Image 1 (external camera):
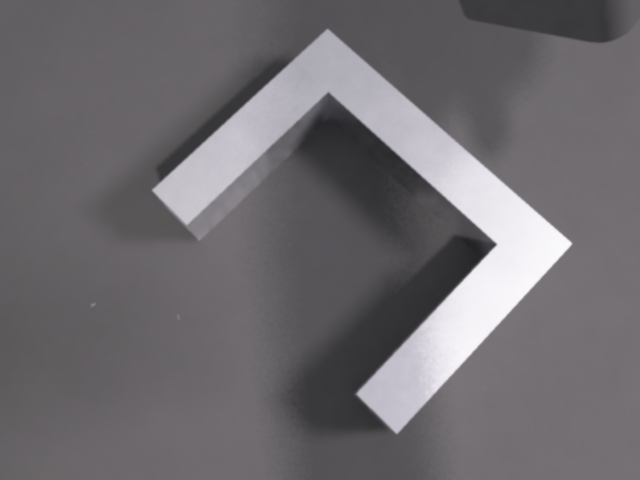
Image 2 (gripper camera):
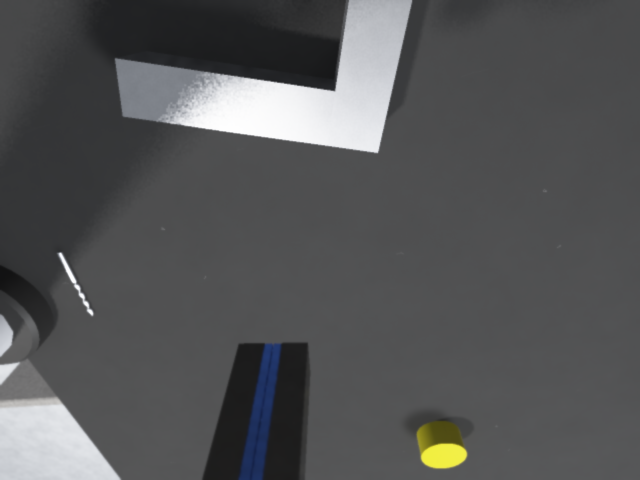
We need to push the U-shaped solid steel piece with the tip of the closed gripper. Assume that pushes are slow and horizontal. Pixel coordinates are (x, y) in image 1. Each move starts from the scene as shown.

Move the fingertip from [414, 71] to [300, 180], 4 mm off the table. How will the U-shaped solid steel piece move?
It slides, and turns counterclockwise by about 30° (seen from above).

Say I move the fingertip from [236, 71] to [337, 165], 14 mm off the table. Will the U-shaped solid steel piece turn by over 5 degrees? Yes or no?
No

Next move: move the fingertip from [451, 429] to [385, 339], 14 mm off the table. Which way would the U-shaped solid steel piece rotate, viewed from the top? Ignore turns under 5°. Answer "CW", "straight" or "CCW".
CW

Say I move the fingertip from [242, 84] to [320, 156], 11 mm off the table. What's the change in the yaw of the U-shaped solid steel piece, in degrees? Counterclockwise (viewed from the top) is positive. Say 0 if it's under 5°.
0

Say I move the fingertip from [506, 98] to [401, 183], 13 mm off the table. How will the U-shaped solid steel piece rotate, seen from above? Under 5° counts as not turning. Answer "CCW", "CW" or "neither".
neither

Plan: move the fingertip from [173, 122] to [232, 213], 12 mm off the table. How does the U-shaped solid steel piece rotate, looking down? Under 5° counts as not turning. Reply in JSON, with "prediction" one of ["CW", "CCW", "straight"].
{"prediction": "CCW"}

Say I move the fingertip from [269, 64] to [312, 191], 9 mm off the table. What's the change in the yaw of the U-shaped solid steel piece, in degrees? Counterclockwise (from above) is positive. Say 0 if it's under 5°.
13

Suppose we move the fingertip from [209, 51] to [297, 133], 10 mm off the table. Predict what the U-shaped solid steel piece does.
It slides along with almost no turn.

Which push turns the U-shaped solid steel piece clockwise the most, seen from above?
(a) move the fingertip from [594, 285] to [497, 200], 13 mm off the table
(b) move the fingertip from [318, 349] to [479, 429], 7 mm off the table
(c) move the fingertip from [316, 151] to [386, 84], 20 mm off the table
(c)

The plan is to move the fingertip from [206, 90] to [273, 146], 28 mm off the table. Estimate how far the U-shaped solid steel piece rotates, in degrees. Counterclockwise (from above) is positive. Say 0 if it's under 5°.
0

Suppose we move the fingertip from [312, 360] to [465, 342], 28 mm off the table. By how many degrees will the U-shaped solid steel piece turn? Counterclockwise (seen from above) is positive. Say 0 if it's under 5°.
17
